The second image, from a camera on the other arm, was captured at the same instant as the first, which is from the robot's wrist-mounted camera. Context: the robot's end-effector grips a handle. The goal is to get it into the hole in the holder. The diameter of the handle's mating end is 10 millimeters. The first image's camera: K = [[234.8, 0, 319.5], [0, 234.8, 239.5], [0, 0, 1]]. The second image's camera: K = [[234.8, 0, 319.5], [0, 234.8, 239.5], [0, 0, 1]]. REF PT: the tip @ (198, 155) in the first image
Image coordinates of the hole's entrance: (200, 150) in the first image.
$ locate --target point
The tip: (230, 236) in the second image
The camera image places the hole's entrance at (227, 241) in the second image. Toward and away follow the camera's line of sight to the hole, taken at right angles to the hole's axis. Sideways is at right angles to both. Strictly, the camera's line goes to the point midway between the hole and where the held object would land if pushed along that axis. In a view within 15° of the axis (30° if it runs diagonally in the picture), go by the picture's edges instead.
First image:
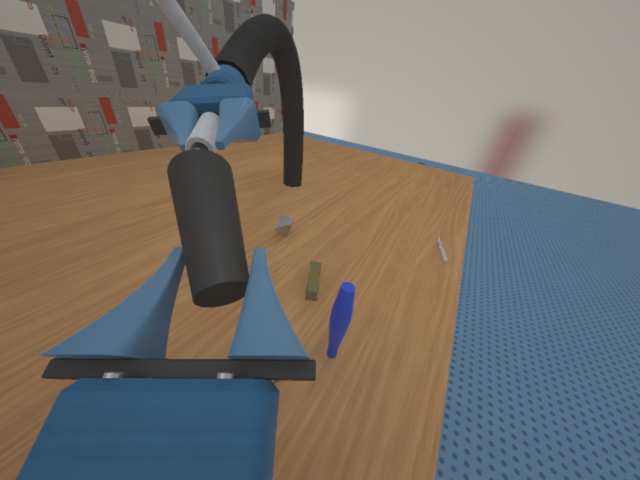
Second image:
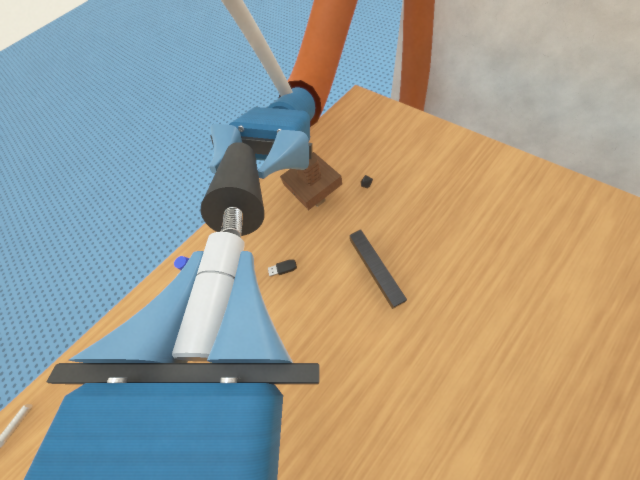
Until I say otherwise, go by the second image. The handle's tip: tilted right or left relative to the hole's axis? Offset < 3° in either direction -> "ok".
Right
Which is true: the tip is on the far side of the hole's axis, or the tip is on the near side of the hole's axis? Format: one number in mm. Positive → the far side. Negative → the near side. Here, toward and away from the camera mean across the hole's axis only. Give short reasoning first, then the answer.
The second image: tip at (230, 236), hole at (227, 241)
The first image: tip at (198, 155), hole at (200, 150)
Let g be the gap along the axis, d the offset away from the second image's camera, and s the offset to the right in the second image
s ≈ 1.2 mm
In the second image it looks 2.9 mm out along the axis: 0.86 g - 0.51 d = 2.9
In the first image it looks 0.1 mm across the axis (right is positive): 0.89 d - 0.46 s = 0.1
Solving: g = 3.8 mm, d = 0.7 mm
Final answer: 0.7
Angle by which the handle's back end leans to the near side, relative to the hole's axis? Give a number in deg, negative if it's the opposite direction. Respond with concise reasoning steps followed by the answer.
Tip at (230, 236)
50 mm back along its center line: (237, 185)
If it were straight, that would be at (247, 168)
The difference has a component of 16.6 px to the far side
At about 1.14 px/mm, that's 16.6 / 1.14 = 14.6 mm
Its back end leans asin(14.6 / 50) = 17° that way, so its tip points to the near side
Final answer: -17
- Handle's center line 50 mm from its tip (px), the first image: (209, 215)
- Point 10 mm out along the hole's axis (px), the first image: (196, 157)
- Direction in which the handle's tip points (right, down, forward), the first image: [-0.37, -0.79, 0.49]
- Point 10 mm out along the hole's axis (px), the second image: (231, 224)
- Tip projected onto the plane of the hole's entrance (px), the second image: (229, 242)
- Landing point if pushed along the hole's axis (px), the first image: (199, 152)
